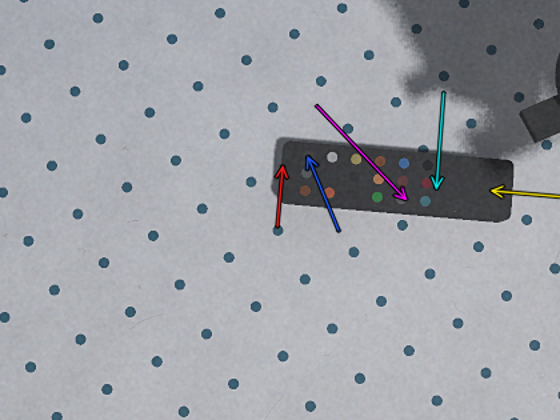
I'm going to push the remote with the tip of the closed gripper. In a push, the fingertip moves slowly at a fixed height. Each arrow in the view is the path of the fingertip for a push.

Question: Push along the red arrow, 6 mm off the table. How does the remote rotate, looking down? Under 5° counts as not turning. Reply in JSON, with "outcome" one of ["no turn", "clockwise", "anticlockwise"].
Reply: {"outcome": "clockwise"}
